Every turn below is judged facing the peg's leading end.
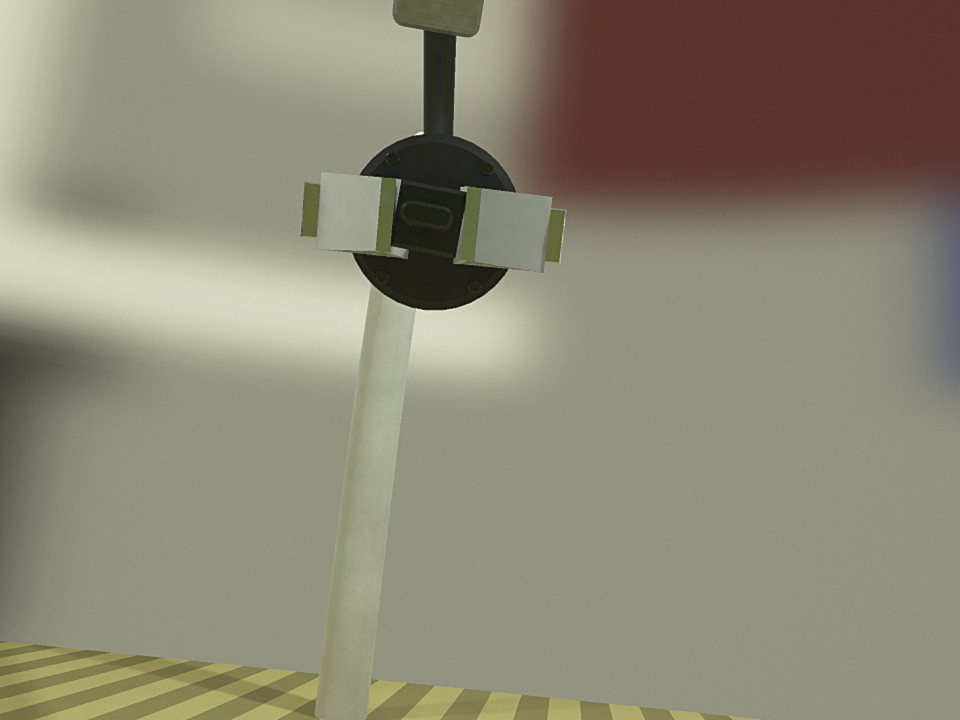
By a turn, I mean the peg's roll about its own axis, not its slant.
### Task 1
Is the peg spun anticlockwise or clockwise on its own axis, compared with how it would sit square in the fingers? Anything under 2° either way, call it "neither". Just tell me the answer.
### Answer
Clockwise
